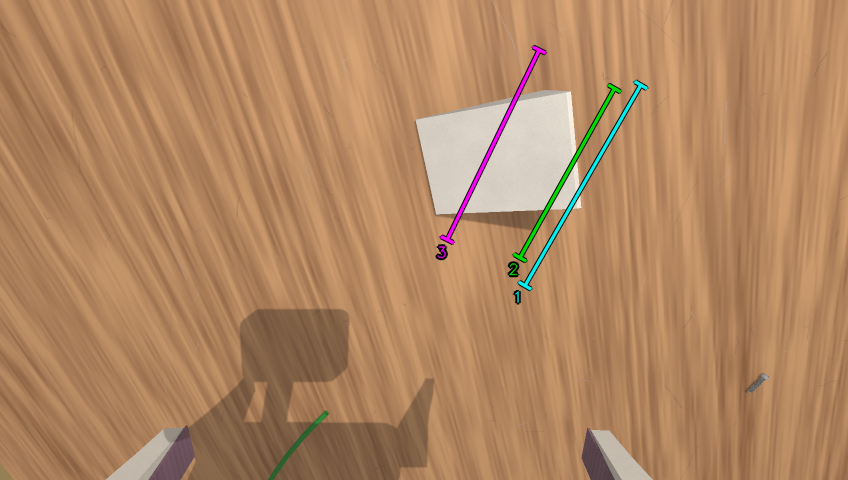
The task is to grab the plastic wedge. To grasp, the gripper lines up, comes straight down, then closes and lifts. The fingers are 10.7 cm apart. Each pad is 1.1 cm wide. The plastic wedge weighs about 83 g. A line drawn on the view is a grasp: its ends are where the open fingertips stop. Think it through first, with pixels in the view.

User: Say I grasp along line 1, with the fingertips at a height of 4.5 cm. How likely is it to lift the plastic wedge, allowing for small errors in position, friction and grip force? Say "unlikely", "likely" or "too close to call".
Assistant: Open fingertips: (524, 285) and (640, 85)
Way in: clear.
Between the pads: nothing. They close 0.3 cm short of it.
Answer: unlikely
